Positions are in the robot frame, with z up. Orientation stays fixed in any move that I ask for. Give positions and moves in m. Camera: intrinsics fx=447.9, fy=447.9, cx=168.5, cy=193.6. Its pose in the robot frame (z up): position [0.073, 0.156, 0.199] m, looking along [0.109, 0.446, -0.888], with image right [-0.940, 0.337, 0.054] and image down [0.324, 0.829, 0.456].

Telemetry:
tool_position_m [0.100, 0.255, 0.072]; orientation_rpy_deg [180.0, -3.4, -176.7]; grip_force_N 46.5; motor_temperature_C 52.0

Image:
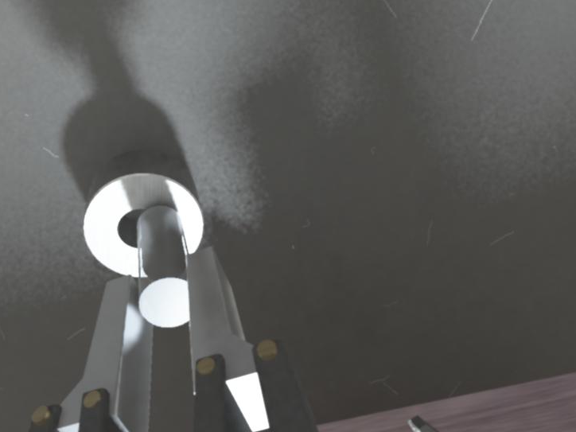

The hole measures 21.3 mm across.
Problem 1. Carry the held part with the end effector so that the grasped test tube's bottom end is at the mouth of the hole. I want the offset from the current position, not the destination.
[0.010, 0.001, -0.003]

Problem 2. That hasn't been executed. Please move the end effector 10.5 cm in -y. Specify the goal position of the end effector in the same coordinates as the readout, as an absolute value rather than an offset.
[0.100, 0.150, 0.072]

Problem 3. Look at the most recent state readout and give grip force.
46.5 N
